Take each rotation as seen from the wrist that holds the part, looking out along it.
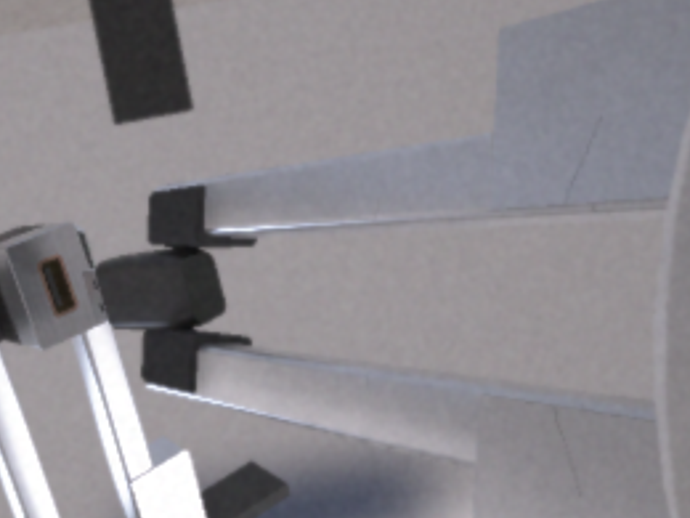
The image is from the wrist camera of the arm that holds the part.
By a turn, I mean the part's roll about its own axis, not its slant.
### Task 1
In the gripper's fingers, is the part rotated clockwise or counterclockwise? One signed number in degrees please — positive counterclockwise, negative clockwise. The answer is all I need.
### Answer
18
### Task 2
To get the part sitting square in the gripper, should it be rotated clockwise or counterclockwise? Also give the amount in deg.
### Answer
Clockwise, 18°
